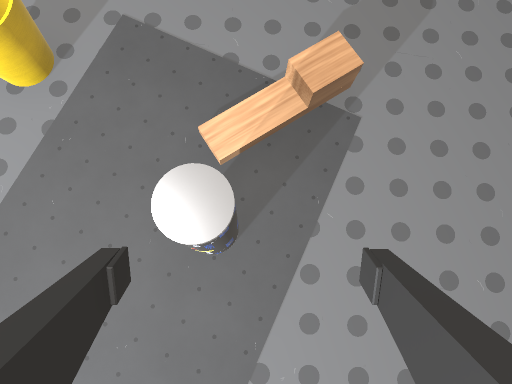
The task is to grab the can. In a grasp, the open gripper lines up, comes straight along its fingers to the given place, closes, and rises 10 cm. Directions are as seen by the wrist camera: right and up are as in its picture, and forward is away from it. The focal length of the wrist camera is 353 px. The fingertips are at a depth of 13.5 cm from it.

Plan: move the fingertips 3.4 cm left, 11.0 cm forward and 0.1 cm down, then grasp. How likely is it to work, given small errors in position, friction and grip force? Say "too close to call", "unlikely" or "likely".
too close to call
